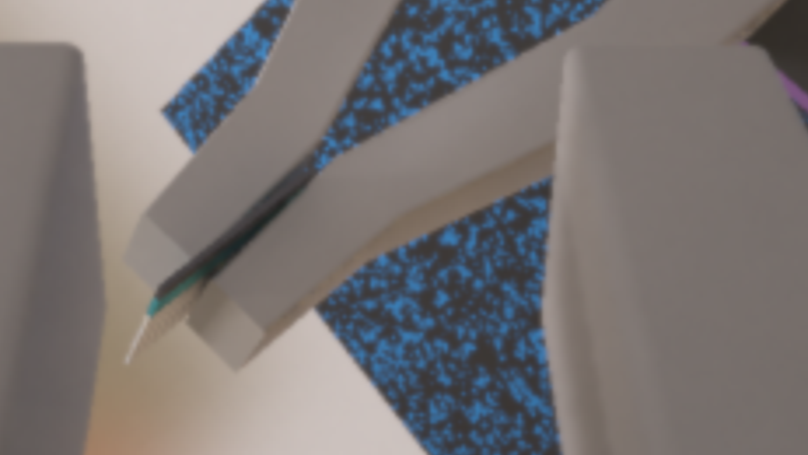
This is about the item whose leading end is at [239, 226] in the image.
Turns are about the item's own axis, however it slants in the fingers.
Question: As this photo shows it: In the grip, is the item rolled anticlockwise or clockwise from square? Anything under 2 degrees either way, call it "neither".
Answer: clockwise
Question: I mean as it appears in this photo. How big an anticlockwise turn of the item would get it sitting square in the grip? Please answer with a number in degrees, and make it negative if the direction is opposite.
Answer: 6
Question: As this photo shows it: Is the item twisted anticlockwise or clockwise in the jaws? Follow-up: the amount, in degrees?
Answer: 6 degrees clockwise
